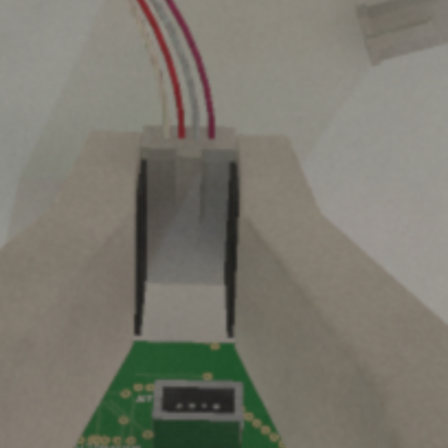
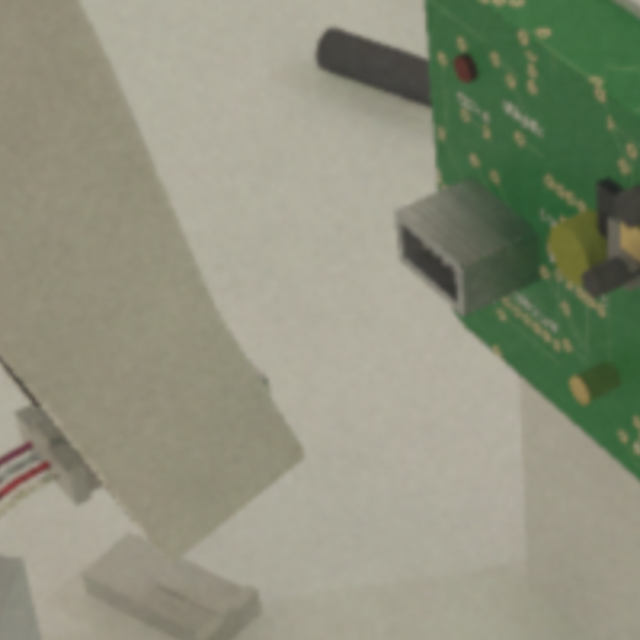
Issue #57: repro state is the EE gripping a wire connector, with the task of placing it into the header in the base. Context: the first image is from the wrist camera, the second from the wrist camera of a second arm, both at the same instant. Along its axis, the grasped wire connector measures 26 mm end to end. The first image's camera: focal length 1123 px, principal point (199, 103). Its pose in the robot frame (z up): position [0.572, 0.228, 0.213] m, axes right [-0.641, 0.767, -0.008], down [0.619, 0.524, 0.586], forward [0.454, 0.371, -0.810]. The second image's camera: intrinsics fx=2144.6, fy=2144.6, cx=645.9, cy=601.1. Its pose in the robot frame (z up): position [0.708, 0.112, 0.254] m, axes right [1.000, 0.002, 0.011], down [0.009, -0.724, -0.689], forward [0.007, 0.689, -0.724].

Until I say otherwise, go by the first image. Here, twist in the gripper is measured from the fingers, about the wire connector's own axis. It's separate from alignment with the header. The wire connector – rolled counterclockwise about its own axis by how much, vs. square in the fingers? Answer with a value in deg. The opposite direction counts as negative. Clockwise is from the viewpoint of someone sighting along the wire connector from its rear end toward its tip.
0

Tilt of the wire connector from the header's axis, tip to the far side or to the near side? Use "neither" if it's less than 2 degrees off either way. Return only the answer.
neither

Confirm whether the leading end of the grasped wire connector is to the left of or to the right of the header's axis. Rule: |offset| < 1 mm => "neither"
Left

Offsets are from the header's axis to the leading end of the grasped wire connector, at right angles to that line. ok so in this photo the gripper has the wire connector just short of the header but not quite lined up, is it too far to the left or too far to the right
too far to the left

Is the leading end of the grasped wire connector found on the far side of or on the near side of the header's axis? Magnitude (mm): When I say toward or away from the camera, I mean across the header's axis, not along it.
Far side, 0.6 mm

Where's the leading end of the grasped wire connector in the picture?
(185, 274)

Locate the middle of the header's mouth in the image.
(198, 399)

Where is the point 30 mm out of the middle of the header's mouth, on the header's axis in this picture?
(203, 264)

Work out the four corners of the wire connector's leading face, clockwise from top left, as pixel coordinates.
(149, 263), (222, 265), (223, 286), (147, 285)

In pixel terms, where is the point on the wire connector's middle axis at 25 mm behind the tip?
(189, 140)

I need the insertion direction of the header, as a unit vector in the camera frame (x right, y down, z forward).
[-0.03, 0.81, 0.59]

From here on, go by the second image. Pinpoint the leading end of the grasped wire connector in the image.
(246, 366)

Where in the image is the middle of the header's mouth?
(429, 263)

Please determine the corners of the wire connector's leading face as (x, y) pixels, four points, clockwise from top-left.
(219, 327), (269, 376), (273, 406), (224, 357)

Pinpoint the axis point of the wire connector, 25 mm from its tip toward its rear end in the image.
(49, 456)

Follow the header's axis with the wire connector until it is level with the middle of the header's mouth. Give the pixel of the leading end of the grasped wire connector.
(441, 277)

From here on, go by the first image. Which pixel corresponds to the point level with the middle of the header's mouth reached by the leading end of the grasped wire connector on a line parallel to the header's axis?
(182, 396)
